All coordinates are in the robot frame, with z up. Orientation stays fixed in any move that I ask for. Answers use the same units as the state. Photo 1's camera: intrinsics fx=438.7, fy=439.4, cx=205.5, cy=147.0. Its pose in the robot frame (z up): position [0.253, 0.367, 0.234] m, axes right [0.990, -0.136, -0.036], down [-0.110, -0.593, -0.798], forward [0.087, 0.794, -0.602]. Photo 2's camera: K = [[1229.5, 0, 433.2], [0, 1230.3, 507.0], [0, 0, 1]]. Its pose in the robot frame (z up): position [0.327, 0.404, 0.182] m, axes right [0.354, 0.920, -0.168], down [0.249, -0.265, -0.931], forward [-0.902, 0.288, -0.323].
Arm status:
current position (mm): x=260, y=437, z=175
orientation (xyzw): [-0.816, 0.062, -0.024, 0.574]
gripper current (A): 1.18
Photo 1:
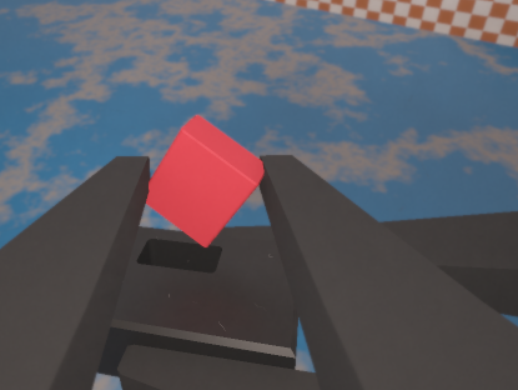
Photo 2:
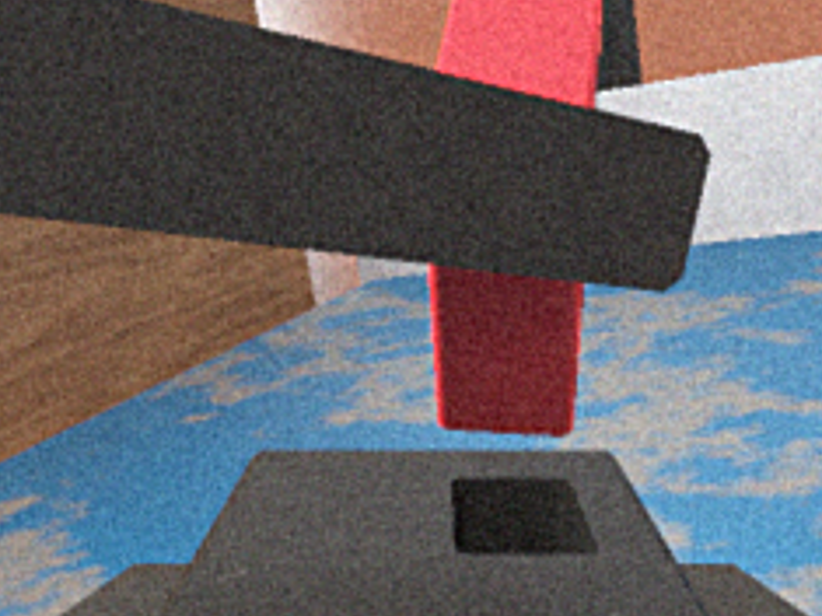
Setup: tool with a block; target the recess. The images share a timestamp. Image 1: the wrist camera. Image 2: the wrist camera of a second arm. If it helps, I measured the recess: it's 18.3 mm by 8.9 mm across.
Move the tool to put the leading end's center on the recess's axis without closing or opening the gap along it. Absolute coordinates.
x=259, y=438, z=175
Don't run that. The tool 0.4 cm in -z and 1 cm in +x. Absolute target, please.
x=270, y=437, z=171
